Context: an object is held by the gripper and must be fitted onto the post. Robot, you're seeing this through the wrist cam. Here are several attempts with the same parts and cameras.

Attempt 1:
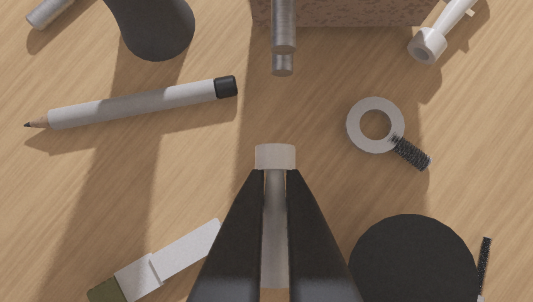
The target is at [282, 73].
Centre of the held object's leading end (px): [275, 146]

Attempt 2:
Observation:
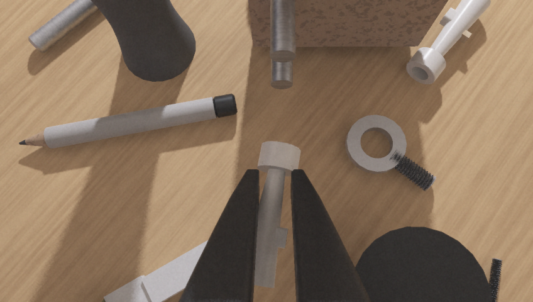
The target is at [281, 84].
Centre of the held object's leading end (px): [281, 147]

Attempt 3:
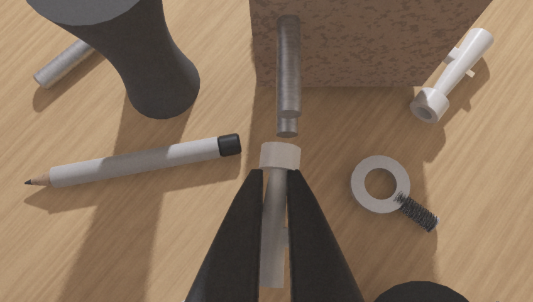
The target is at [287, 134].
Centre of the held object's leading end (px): [281, 146]

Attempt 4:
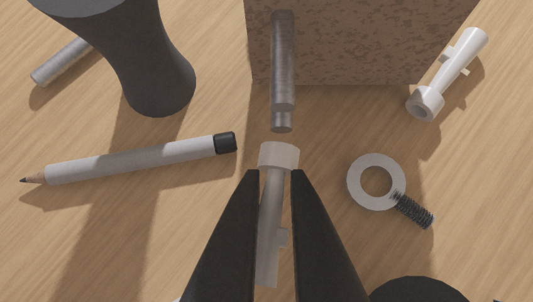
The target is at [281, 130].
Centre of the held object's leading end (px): [280, 147]

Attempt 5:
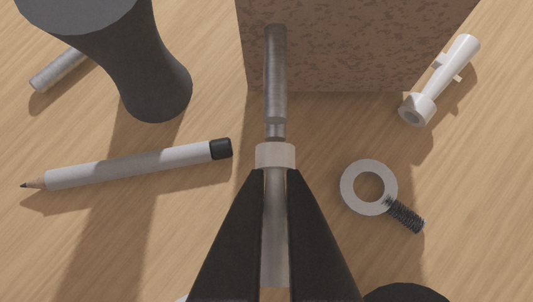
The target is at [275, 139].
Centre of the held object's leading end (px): [275, 146]

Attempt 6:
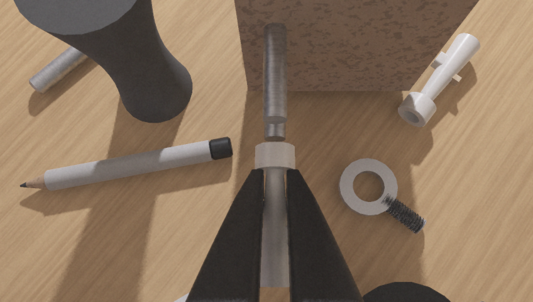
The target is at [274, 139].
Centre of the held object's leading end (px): [274, 146]

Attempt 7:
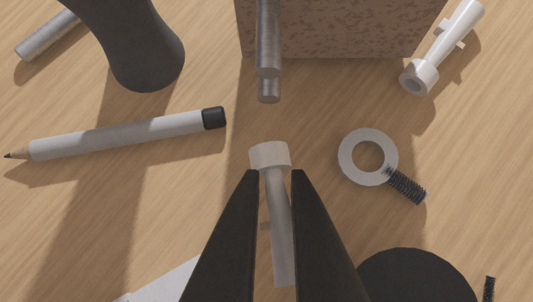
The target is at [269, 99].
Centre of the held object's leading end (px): [267, 147]
